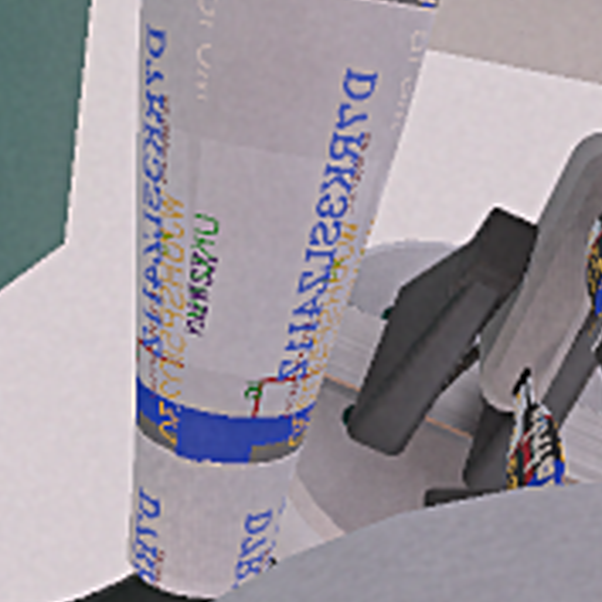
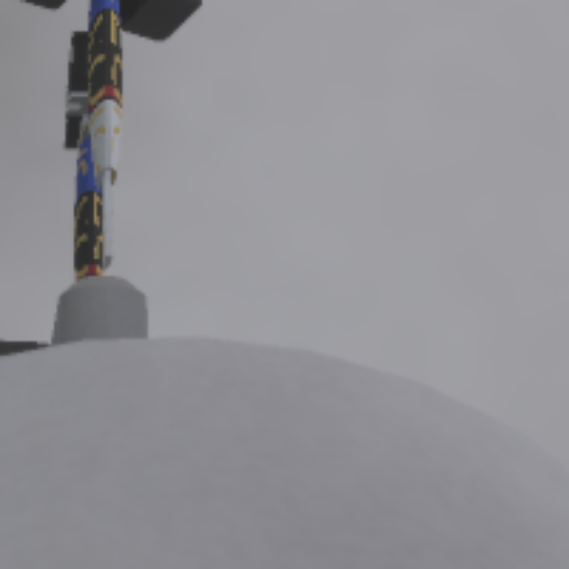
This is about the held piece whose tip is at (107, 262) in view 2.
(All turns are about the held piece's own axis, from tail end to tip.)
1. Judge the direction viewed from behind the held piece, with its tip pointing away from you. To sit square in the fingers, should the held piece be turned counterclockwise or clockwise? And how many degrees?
Counterclockwise, 24°
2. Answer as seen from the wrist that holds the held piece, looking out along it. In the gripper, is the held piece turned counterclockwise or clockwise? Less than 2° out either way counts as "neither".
Clockwise
